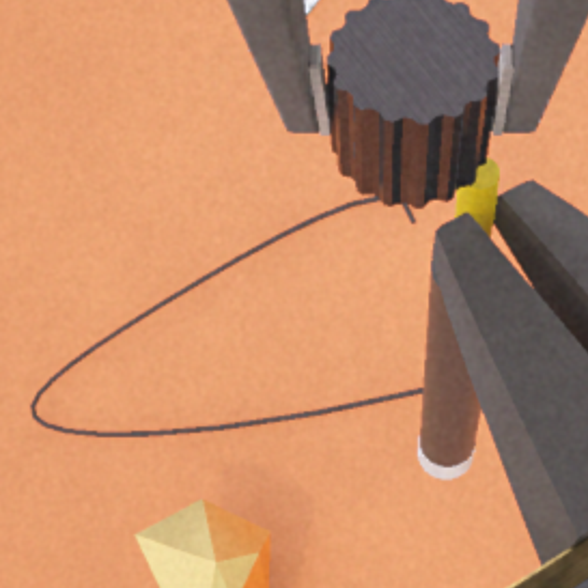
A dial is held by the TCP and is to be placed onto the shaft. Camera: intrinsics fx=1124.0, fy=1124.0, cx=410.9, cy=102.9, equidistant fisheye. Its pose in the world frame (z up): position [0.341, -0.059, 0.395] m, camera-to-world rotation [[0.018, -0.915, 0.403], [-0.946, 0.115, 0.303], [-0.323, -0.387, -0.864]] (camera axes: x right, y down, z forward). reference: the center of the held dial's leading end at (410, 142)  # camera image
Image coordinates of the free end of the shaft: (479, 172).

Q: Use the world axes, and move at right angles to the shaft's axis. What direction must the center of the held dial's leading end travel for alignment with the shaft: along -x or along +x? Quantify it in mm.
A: -x, 0.3 mm
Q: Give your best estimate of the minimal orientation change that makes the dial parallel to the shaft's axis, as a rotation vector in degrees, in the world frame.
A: [0, 1, 0]
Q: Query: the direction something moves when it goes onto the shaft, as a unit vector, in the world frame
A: [-0.26, 0.32, -0.91]
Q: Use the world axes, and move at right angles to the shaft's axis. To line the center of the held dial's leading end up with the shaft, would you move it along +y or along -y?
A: -y
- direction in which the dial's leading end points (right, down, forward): [-0.02, 0.61, 0.79]
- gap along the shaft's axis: 7.8 mm
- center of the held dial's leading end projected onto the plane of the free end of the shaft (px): (409, 169)
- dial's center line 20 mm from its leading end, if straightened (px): (412, 63)
